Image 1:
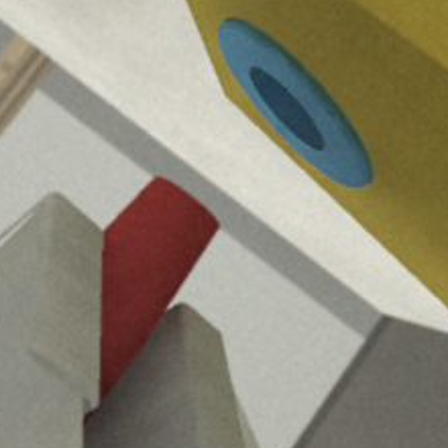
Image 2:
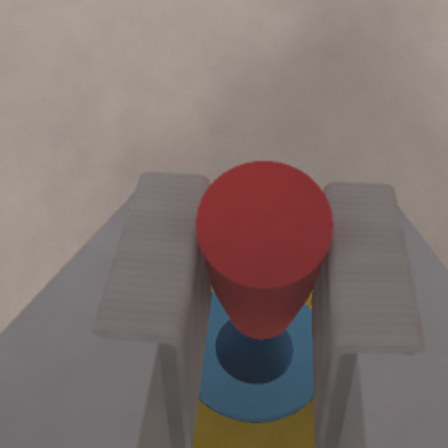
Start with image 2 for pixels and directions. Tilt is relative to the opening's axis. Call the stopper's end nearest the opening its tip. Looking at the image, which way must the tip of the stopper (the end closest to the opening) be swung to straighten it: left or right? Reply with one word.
left
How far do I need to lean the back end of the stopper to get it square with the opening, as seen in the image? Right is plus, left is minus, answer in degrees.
3°
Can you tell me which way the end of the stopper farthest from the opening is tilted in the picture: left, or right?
Left
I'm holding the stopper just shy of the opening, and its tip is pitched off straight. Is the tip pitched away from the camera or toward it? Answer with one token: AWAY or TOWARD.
AWAY
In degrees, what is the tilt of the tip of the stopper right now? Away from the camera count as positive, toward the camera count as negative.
+14°
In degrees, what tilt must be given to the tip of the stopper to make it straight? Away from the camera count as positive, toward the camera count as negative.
-14°
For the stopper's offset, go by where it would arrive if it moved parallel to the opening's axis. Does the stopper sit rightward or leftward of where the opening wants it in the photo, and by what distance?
Leftward, 0.9 mm
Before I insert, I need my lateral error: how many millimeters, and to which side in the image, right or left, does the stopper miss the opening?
0.9 mm, left
